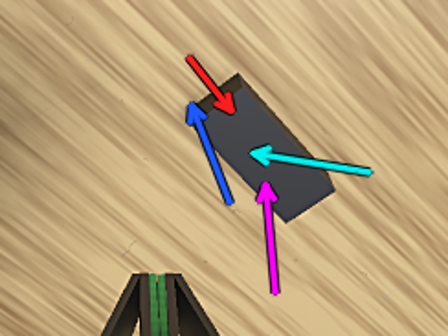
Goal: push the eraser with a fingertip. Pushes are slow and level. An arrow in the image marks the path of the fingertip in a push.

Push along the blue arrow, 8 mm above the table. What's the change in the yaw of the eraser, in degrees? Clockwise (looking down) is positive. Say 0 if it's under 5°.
13
